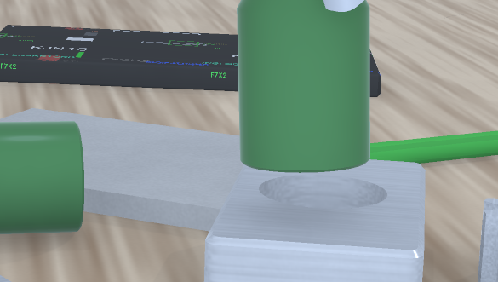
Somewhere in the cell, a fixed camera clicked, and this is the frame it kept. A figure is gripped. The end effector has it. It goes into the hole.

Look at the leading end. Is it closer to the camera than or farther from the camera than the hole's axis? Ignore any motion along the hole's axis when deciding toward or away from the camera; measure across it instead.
closer
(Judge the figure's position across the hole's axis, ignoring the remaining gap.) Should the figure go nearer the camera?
No
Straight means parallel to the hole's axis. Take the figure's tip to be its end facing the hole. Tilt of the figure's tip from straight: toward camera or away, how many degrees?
Toward, 3.4°
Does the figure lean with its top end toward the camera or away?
away
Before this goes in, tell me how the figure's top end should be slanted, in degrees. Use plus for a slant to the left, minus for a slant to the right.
-3.4°
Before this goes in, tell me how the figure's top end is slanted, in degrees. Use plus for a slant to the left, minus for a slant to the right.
+3.4°
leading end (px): (305, 160)
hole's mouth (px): (323, 190)
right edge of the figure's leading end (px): (367, 160)
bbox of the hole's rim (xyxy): [258, 174, 387, 208]
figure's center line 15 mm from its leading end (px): (304, 76)
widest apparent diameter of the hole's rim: 128 px
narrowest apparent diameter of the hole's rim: 33 px
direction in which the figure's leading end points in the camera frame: [0.01, 0.98, 0.21]
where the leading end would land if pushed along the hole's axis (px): (302, 215)
